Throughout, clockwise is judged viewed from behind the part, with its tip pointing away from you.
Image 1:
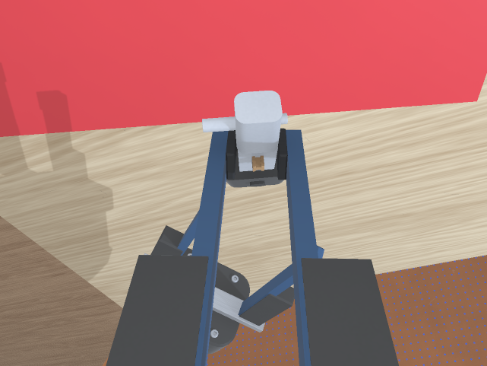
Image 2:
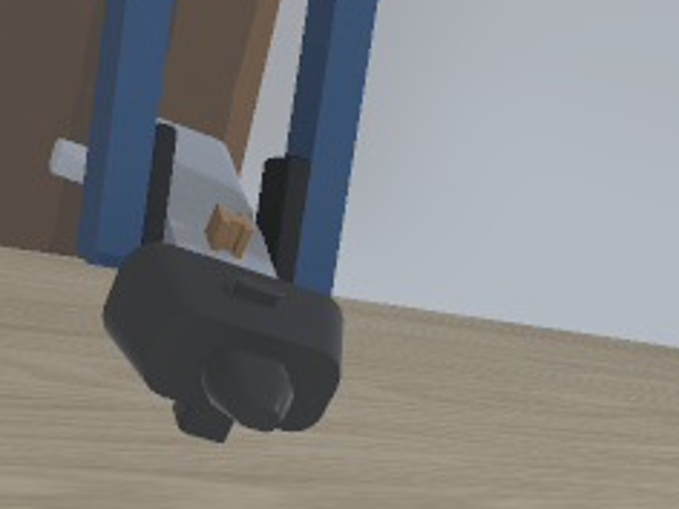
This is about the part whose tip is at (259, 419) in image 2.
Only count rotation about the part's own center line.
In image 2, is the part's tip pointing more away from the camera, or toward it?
toward
